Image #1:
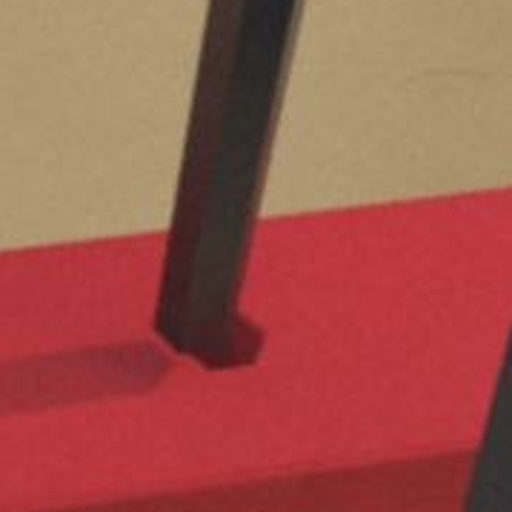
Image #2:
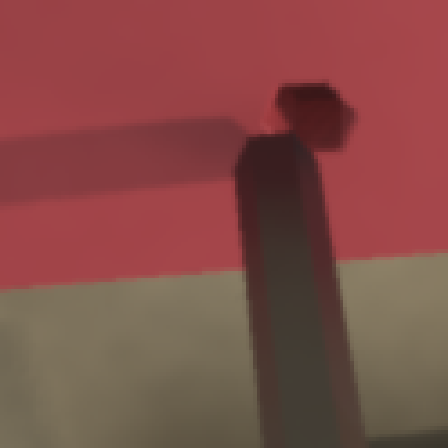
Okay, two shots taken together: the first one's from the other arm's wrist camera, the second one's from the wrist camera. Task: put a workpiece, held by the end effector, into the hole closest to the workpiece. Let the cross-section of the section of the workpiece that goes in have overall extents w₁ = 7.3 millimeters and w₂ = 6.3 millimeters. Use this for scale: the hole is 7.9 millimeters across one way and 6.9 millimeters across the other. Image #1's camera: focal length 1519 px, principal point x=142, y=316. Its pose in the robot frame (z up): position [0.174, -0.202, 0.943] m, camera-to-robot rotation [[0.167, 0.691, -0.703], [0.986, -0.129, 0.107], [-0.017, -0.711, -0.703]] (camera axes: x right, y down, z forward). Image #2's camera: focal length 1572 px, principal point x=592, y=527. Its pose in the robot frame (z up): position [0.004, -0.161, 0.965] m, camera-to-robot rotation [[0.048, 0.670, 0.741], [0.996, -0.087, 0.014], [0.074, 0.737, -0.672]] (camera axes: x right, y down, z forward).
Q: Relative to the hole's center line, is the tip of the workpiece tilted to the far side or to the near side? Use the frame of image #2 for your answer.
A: far side
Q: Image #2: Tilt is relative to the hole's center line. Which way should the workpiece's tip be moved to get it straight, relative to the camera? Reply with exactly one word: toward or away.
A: toward
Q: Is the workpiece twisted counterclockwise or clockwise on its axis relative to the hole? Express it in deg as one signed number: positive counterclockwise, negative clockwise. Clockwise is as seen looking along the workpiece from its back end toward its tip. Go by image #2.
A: -3
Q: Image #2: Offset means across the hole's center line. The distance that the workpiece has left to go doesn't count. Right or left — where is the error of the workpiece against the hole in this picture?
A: Left
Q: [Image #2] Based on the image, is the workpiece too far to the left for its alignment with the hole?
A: Yes
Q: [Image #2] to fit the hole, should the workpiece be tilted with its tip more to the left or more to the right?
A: right
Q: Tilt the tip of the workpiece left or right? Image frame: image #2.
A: Right
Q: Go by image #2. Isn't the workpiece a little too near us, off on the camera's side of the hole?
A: No
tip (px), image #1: x=192, y=332
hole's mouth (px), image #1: x=222, y=338
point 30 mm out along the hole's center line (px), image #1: x=230, y=63
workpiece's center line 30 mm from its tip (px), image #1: x=249, y=41
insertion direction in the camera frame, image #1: [0.02, 0.71, 0.70]
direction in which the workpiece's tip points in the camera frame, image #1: [-0.12, 0.73, 0.67]
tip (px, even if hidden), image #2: x=275, y=162
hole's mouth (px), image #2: x=309, y=121
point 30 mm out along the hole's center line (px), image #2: x=290, y=350
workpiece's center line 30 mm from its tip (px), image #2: x=306, y=389
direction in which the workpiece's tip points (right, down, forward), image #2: [-0.21, -0.71, 0.67]
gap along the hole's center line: 3.1 mm
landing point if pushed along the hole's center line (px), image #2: x=277, y=141
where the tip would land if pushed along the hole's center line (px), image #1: x=191, y=357
